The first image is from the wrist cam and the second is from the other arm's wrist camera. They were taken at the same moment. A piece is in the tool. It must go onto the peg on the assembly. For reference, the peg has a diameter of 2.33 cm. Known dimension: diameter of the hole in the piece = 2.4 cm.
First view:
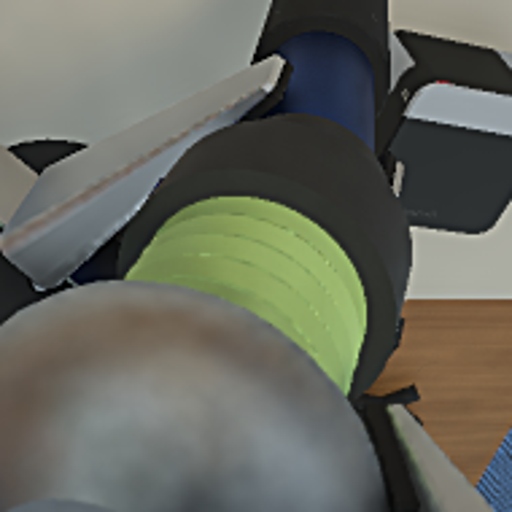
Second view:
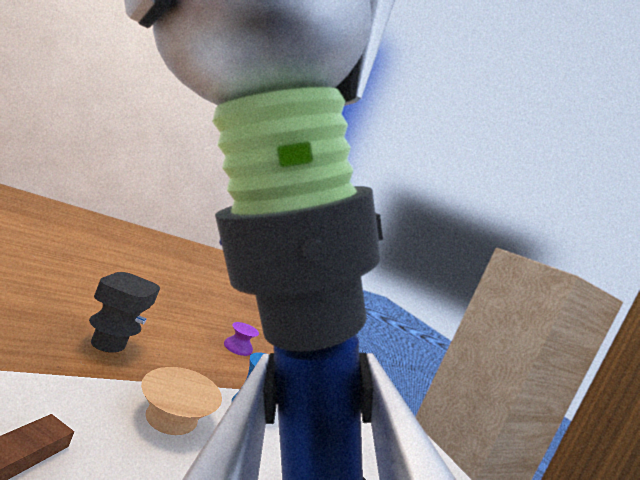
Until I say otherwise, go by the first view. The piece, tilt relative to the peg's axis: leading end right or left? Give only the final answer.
Right

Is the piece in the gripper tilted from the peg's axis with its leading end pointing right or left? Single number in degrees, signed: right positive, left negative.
8
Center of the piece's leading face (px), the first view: (303, 191)
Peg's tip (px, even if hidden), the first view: (304, 184)
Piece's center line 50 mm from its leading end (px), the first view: (216, 370)
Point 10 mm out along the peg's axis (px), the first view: (300, 211)
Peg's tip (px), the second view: (315, 333)
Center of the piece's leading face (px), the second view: (315, 323)
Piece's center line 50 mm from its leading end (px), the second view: (282, 134)
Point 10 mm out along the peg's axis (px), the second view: (314, 298)
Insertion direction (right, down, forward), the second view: [0.04, 0.99, 0.14]
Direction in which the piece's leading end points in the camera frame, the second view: [0.15, 0.96, 0.24]
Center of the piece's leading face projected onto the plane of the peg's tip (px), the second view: (315, 333)
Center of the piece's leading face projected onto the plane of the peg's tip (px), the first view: (304, 183)
